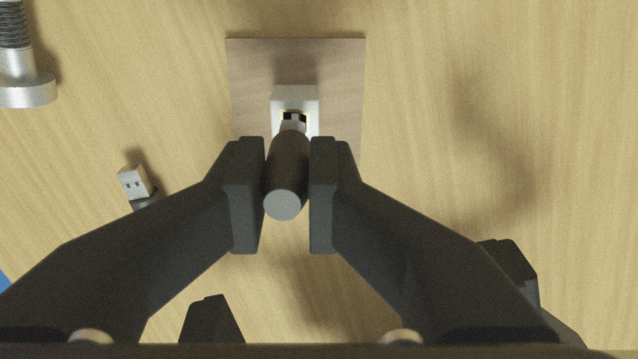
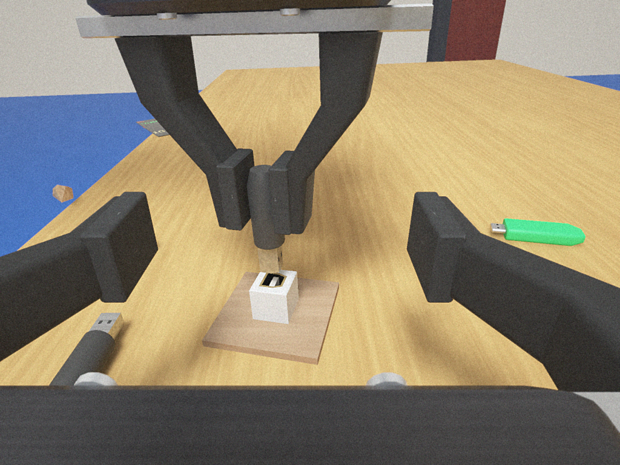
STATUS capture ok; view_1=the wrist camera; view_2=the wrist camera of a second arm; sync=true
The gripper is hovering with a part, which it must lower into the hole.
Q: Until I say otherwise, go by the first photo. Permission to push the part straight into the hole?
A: Yes. It's lined up and straight, so push it straight in.

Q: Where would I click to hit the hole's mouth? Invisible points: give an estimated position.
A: (295, 124)

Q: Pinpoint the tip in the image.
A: (293, 131)

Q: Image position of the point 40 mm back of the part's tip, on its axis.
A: (282, 201)

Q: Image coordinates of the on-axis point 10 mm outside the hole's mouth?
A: (293, 136)

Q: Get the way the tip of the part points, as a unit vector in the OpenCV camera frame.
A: [0.01, -0.49, 0.87]

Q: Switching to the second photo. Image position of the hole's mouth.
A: (273, 280)

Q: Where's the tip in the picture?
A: (272, 267)

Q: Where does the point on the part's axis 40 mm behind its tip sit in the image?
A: (262, 173)

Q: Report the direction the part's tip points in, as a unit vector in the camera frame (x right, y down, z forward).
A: [0.04, 0.87, 0.49]

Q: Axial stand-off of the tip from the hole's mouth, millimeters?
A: 6.1 mm

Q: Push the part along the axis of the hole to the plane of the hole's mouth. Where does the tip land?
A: (273, 280)

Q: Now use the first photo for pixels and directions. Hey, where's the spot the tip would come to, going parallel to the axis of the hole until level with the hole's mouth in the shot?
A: (294, 124)
